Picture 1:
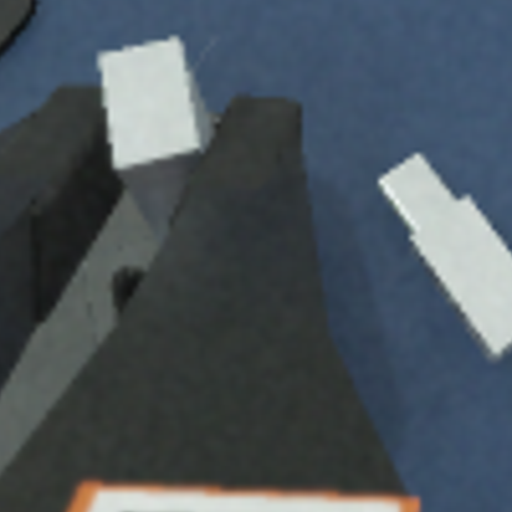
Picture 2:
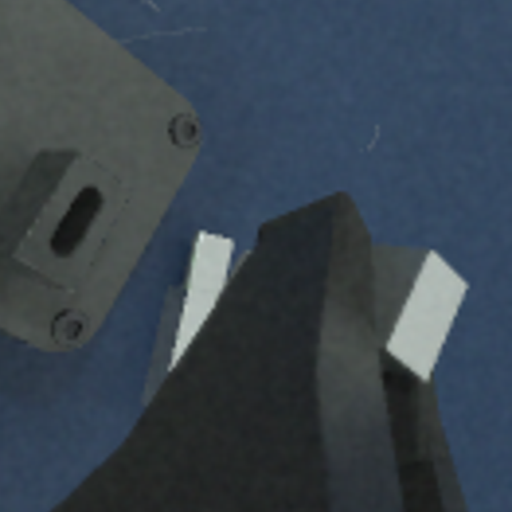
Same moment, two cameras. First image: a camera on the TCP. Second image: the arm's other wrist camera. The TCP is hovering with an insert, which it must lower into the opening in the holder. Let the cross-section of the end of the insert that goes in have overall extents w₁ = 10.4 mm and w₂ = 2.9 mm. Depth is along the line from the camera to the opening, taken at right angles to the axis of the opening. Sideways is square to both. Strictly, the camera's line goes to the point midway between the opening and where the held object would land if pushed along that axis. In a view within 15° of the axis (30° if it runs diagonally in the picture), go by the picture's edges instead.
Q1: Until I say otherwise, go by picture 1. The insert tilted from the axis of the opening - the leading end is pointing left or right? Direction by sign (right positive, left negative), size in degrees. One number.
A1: 0

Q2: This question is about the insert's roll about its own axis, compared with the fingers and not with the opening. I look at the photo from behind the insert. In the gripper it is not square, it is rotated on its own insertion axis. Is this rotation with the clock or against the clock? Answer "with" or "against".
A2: against

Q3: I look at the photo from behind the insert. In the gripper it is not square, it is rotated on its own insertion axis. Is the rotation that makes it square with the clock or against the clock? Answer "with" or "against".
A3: with
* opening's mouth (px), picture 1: (133, 307)
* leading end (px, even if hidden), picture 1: (203, 221)
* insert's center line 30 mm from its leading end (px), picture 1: (163, 133)
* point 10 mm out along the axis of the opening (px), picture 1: (119, 289)
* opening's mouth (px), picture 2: (77, 221)
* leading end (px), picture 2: (234, 281)
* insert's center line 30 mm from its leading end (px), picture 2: (376, 306)
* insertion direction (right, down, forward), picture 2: [-0.67, 0.02, 0.74]
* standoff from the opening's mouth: 27 mm
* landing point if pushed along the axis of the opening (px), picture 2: (141, 265)
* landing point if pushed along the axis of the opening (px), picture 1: (230, 279)
